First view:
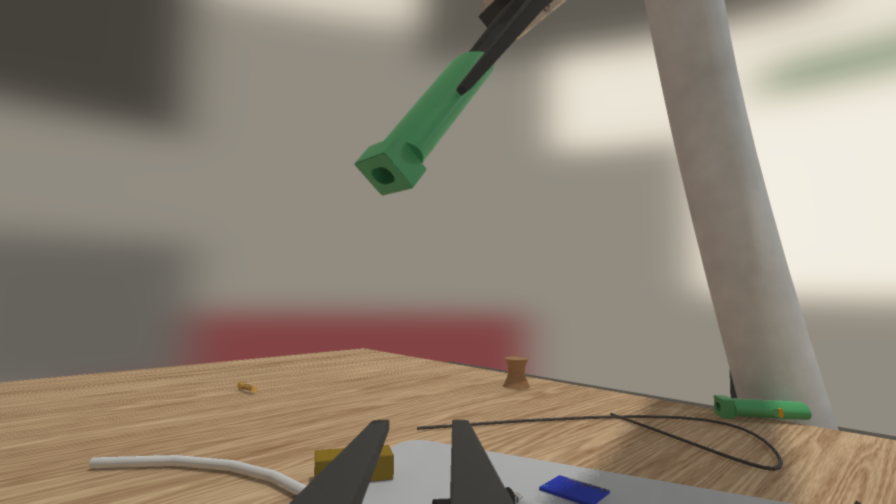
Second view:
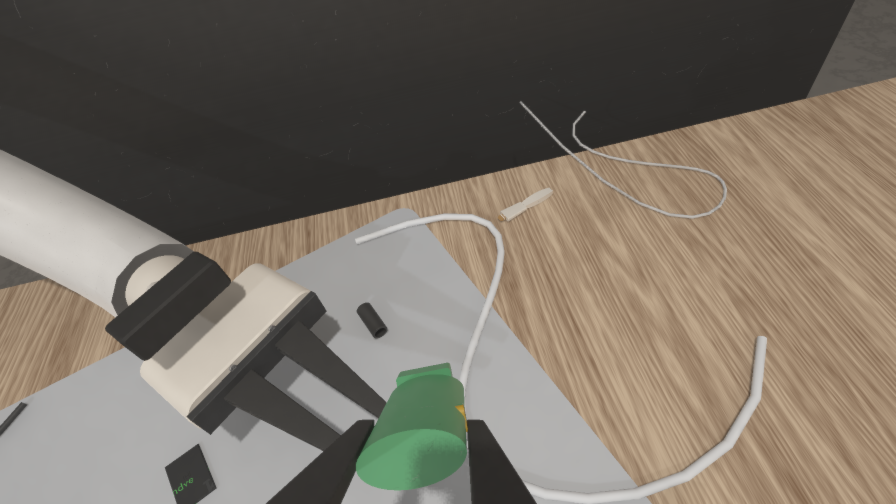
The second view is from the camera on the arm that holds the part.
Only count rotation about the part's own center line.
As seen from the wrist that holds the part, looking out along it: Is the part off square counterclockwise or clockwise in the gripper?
counterclockwise

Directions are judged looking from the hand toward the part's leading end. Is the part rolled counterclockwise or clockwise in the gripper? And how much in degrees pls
counterclockwise, 11°

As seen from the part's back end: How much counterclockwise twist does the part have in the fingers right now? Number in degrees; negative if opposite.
11

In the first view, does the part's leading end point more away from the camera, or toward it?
toward
